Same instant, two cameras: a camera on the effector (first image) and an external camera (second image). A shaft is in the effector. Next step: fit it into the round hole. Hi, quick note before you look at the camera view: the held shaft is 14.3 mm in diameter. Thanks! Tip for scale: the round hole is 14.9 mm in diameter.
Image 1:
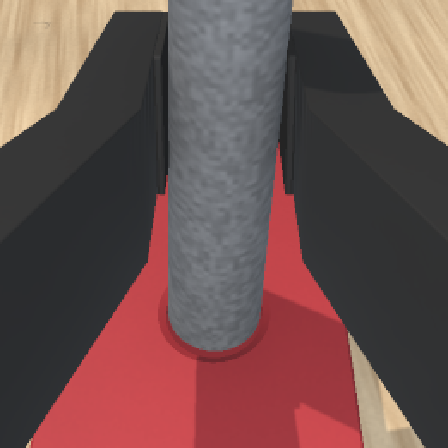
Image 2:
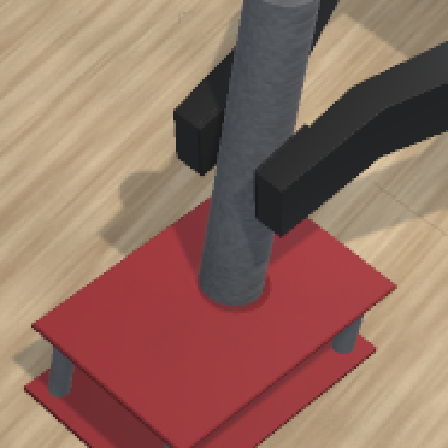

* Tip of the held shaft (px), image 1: [214, 308]
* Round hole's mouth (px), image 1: [214, 310]
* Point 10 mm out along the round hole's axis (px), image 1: [213, 267]
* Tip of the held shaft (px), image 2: [231, 281]
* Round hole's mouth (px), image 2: [231, 282]
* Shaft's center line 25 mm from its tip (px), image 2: [245, 203]
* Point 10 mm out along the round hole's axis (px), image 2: [237, 253]
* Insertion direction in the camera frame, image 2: [-0.01, 0.65, 0.76]
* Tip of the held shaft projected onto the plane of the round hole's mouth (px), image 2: [231, 282]
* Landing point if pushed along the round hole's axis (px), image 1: [214, 310]
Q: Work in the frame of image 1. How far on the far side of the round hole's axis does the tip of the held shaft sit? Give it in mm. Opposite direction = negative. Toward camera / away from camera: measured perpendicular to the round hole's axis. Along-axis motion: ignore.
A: 0.0
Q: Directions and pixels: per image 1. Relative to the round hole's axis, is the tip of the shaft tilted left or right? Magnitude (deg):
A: 2.4° left
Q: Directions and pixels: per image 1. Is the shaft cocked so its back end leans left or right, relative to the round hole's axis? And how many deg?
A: 2.4° right
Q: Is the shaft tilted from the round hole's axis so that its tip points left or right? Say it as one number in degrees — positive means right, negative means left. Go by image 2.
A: +1.9
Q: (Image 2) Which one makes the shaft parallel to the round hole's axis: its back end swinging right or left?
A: Right
